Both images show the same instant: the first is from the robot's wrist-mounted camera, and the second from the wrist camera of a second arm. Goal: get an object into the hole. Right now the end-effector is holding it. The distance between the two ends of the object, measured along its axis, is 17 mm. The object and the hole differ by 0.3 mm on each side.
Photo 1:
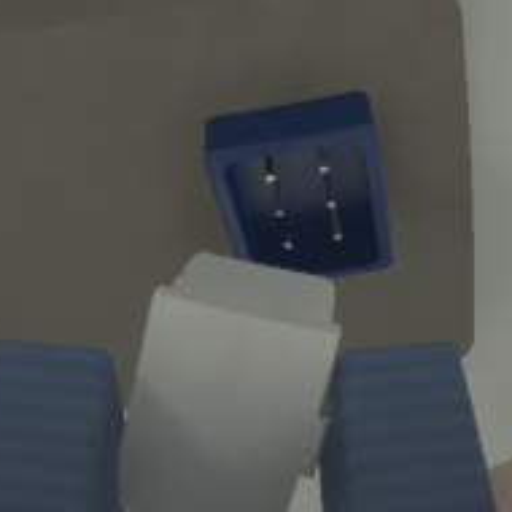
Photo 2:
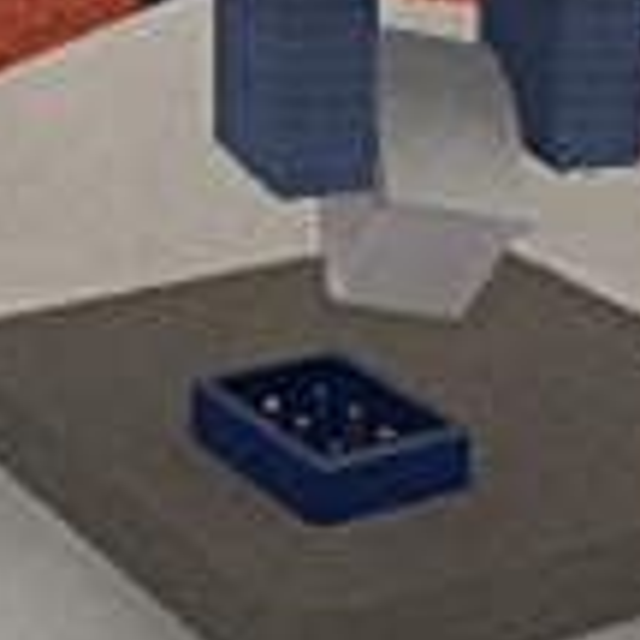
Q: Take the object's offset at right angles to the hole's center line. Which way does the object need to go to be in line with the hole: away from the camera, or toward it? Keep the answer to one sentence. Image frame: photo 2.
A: It needs to go toward the camera.

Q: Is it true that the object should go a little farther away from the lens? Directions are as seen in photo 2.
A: No

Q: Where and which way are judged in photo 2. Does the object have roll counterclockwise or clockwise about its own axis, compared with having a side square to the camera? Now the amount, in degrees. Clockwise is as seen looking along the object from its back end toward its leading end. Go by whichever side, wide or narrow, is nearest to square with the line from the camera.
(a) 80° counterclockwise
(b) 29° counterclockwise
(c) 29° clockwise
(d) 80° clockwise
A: b

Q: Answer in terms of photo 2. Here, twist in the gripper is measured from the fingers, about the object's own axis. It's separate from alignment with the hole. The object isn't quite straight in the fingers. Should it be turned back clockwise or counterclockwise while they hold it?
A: It should be turned back counterclockwise, 11 degrees.

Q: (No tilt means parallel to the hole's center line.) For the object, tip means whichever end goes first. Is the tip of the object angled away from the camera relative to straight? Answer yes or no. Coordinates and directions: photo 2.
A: yes

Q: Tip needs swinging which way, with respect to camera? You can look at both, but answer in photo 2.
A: Toward the camera.

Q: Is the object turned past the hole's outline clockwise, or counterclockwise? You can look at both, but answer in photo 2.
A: clockwise

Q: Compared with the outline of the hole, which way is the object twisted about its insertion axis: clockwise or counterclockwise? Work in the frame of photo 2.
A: It's twisted clockwise.

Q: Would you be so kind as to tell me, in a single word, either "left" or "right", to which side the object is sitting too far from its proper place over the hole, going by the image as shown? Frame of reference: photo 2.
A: right

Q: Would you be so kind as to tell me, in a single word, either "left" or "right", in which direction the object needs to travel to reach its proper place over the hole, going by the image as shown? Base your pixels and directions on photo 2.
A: left

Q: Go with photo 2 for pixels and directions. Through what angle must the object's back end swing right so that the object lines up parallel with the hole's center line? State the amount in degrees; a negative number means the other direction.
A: -20
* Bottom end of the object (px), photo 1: [243, 355]
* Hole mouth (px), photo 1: [306, 218]
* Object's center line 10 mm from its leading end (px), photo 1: [228, 397]
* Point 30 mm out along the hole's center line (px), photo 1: [329, 453]
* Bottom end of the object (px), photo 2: [385, 228]
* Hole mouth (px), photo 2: [328, 403]
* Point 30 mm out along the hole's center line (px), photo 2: [333, 112]
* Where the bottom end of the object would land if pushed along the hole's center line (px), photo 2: [382, 380]
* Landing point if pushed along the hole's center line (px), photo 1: [241, 241]

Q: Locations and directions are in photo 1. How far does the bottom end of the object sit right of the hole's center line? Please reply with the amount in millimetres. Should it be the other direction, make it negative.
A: -7.5
